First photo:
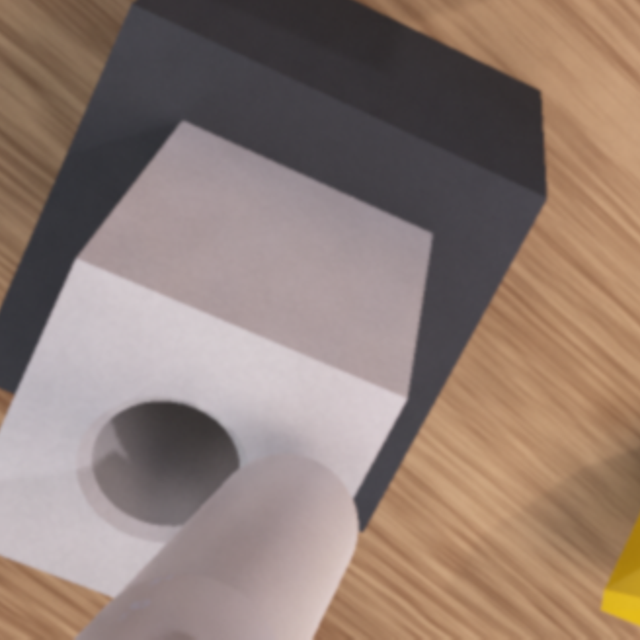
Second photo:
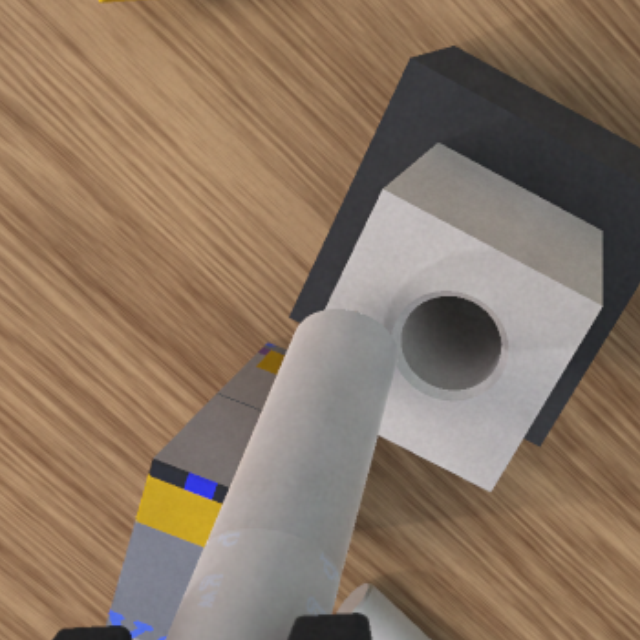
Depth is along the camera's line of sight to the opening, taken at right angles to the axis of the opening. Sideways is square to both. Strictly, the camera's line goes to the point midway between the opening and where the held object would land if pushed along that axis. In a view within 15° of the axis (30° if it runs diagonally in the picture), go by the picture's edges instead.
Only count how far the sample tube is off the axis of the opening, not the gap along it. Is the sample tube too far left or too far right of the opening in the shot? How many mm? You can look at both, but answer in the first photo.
Right, 15 mm
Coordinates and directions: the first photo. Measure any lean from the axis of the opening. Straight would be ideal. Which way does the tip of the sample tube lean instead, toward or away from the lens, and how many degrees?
Away from the lens, 17°
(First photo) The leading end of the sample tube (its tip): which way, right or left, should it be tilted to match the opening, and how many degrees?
Left, 8°
